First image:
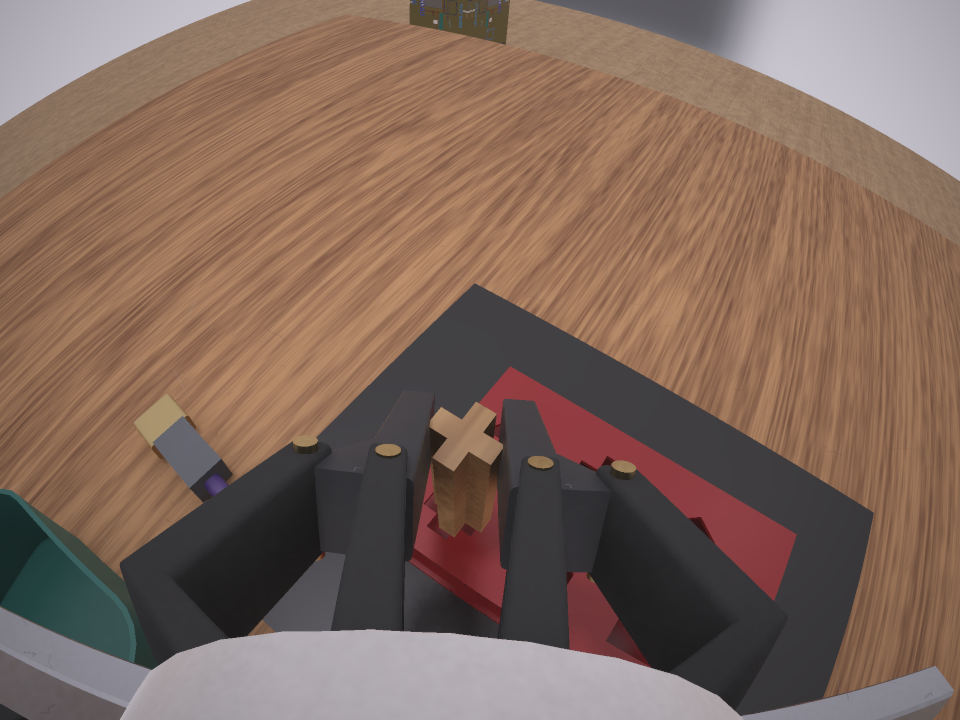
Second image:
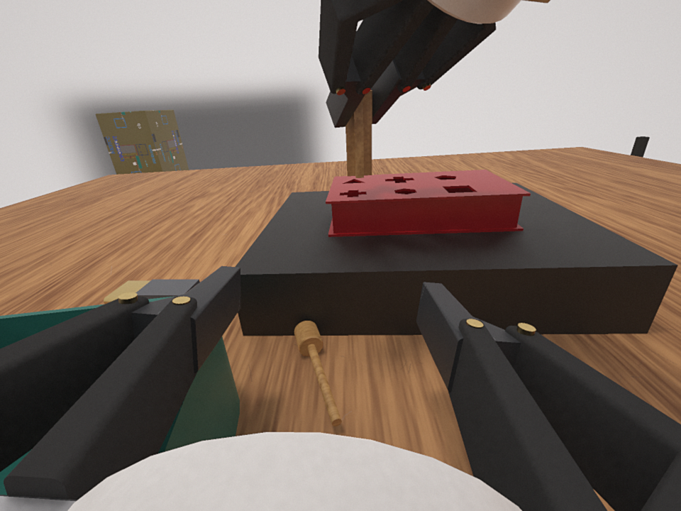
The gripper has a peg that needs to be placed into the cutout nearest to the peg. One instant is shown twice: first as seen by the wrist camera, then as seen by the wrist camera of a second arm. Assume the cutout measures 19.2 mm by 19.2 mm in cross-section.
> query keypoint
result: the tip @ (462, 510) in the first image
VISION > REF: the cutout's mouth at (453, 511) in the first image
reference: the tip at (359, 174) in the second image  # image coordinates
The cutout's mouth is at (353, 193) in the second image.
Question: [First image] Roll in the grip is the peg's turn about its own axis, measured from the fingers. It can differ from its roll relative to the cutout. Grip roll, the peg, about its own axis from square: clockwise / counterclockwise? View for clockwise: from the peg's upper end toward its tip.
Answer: Clockwise

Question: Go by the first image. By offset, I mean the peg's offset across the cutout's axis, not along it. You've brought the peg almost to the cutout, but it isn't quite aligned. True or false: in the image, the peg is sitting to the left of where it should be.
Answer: False

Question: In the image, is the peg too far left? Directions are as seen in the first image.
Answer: No

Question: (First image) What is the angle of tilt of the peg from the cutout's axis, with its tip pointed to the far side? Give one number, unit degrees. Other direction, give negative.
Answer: 3

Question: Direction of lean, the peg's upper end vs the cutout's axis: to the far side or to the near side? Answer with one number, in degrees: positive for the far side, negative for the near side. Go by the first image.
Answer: -3

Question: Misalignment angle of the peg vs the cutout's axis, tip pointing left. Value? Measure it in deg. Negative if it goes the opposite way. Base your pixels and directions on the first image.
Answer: -1

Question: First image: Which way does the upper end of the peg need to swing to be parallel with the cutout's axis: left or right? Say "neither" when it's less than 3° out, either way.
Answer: neither

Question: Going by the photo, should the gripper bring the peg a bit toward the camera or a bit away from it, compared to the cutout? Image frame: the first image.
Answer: A bit away from the camera, 5 mm.

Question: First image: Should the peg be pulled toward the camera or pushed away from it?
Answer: pushed

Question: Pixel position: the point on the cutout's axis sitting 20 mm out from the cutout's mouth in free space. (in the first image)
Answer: (454, 486)

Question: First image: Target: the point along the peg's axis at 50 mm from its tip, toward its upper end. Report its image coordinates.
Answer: (465, 438)

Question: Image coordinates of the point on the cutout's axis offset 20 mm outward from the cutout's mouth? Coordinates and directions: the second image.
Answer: (351, 164)

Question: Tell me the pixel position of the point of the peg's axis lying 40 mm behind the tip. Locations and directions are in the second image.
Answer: (358, 111)

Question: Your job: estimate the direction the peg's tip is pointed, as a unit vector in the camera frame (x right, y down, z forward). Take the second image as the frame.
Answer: [0.05, 0.88, 0.47]

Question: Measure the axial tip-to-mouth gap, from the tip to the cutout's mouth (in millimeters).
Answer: 14 mm

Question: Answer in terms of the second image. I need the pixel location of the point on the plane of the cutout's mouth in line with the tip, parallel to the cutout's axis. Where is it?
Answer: (360, 194)

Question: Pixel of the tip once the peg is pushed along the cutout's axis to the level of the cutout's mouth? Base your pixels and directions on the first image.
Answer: (461, 525)
